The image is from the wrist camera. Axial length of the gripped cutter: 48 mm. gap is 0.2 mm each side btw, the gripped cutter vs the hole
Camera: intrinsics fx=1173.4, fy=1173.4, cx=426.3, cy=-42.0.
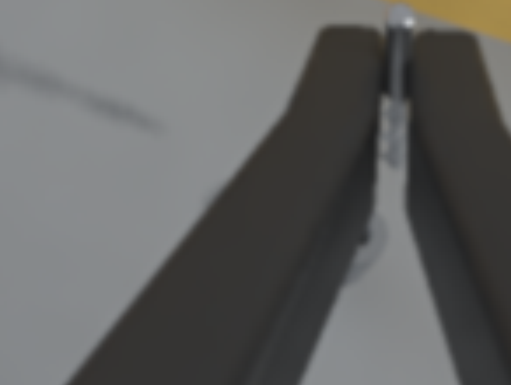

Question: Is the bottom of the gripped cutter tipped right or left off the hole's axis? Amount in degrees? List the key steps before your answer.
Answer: Bottom at (392, 161)
30 mm back along its center line: (396, 79)
If it were straight, that would be at (444, 84)
The difference has a component of 47.3 px left
At about 7.75 px/mm, that's 47.3 / 7.75 = 6.1 mm
Its top leans asin(6.1 / 30) = 12° that way, so its bottom points right
Final answer: Right, 12°

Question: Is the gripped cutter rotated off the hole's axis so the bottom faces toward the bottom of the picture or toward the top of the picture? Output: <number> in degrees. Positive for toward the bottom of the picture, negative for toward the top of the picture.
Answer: +1

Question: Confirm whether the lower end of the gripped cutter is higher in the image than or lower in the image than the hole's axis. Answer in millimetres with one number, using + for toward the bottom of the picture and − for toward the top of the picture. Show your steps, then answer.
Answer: Bottom at (392, 161), hole at (358, 233)
Gap along the axis ≈ 12.8 mm
Pushed straight in, it lands at (374, 187)
Its miss has a component of 46.6 px toward the top of the picture
Scale that way ≈ 6.3 px/mm
Offset = 46.6 / 6.3 = 7.4 mm
Final answer: -7.4
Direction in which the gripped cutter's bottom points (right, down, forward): [-0.04, 0.49, 0.87]
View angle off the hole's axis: 19°
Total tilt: 12°
